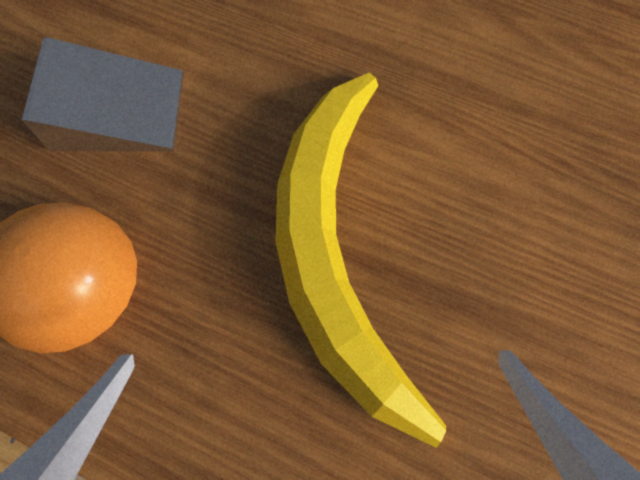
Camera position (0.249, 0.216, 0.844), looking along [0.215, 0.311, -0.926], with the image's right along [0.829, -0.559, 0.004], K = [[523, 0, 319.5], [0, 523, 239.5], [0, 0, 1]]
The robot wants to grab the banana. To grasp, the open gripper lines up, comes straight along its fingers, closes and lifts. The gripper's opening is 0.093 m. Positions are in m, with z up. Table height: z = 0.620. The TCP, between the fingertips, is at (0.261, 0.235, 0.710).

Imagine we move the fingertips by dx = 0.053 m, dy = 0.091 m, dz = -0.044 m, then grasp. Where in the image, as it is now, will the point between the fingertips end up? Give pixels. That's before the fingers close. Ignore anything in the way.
(301, 117)

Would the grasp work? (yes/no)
no

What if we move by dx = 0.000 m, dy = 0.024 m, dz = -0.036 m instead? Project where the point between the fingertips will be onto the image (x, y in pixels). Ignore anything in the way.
(276, 314)

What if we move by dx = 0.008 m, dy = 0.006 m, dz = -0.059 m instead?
(327, 359)

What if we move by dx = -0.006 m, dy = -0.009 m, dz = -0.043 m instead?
(316, 413)
